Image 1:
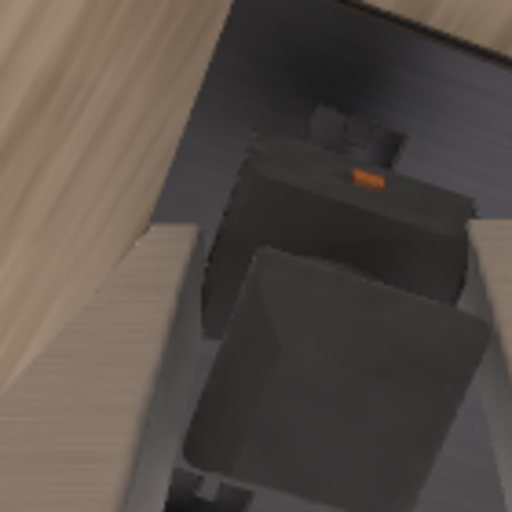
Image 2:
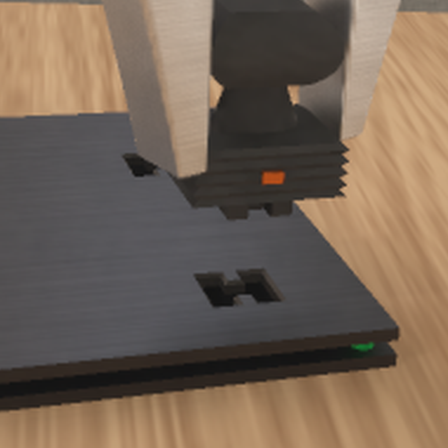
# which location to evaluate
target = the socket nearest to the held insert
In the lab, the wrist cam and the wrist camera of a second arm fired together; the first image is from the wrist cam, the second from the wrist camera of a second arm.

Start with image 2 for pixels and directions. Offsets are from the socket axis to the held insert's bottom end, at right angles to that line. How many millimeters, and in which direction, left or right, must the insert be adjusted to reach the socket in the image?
1.1 mm, left
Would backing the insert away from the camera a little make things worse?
Yes
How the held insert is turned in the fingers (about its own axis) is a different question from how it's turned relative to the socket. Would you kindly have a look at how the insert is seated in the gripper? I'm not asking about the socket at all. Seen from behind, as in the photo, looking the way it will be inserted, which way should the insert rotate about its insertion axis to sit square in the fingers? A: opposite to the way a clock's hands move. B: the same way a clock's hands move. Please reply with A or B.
A
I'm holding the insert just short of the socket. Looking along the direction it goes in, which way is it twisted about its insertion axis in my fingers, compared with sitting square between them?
Clockwise
